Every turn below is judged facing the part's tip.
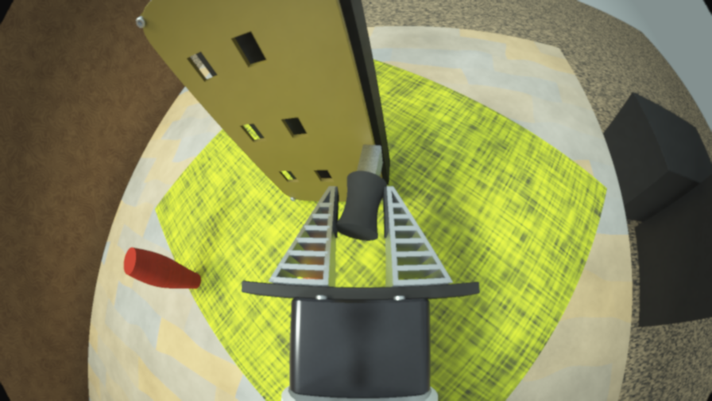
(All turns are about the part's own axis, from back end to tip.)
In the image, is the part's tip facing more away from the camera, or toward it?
Away
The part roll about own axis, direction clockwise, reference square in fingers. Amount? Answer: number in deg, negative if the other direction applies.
8
